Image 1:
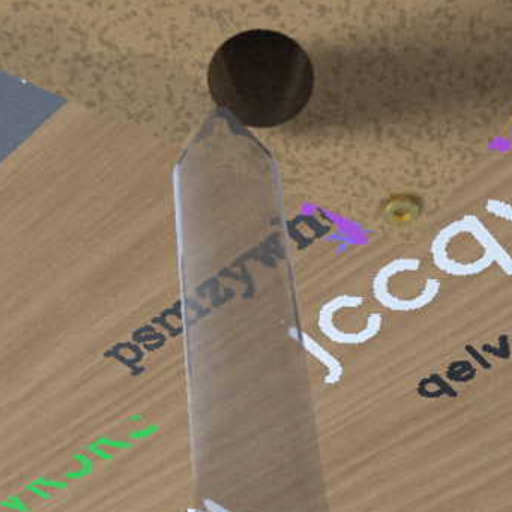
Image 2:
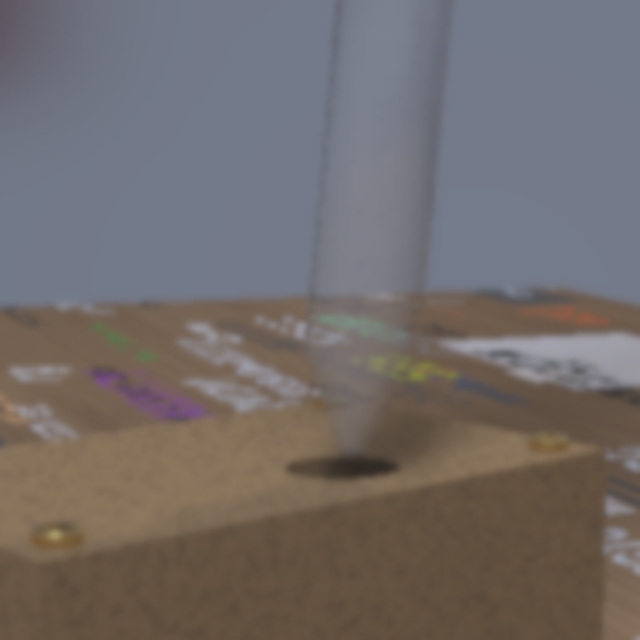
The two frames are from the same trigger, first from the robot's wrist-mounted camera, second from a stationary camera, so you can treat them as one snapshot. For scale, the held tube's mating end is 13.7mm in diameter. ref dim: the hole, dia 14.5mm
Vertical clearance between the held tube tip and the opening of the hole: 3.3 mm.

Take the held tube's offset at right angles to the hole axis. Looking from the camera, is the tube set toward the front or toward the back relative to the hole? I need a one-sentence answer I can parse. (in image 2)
It is set toward the front.
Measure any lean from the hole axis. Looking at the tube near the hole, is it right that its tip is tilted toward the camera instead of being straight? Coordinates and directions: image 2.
Yes
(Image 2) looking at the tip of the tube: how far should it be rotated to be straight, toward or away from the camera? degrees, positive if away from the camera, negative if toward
+2°
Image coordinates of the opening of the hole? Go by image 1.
(260, 80)
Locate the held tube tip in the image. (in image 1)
(219, 117)
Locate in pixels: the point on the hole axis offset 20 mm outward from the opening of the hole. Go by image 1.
(263, 171)
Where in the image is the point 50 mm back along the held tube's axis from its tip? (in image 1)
(251, 409)
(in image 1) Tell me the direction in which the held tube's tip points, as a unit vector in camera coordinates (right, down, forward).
[-0.11, -0.85, 0.52]
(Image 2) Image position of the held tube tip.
(351, 451)
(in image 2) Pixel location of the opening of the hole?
(342, 467)
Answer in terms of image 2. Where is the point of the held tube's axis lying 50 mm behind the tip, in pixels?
(392, 36)
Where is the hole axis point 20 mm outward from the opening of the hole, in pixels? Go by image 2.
(342, 308)
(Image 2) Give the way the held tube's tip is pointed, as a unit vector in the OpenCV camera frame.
[-0.10, 0.99, 0.08]
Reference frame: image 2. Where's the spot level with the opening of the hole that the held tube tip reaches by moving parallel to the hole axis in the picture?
(351, 478)
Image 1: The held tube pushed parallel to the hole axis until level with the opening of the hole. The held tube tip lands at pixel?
(220, 103)
